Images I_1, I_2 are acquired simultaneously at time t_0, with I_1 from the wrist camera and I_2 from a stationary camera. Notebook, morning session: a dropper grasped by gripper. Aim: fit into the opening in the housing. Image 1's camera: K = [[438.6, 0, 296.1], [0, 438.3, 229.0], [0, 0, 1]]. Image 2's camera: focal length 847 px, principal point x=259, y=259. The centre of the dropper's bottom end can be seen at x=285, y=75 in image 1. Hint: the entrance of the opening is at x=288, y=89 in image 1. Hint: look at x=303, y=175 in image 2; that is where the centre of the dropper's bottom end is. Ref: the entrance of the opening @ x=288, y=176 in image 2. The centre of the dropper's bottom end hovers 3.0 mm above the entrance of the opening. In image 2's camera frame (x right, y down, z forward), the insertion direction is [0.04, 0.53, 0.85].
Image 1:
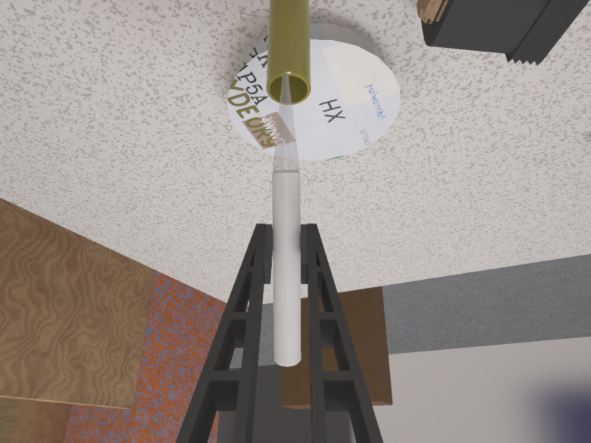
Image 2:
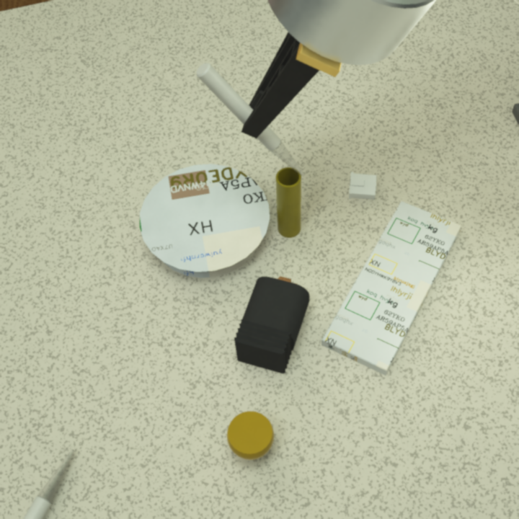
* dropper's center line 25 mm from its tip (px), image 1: x=285, y=142
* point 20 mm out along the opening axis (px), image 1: x=288, y=129
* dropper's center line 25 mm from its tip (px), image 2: x=283, y=154
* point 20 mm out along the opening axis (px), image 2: x=288, y=159
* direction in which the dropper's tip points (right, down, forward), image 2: [0.58, 0.51, 0.63]
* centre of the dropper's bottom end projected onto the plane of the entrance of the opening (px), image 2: x=303, y=177
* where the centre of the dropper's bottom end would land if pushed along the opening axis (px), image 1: x=285, y=69
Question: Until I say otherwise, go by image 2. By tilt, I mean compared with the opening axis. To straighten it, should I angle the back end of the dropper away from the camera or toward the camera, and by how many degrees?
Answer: Toward the camera, 7 degrees
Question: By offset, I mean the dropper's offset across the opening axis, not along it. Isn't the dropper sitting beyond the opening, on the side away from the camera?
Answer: No
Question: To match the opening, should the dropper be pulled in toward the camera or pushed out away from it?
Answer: Pushed out
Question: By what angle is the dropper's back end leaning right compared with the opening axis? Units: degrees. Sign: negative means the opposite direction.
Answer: -34
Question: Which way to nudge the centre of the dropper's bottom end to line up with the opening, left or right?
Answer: left
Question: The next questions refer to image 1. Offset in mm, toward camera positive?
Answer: 11 mm
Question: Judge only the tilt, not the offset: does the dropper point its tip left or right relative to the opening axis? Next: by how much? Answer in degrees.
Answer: 1° left
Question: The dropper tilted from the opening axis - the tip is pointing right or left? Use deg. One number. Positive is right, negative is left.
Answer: -1
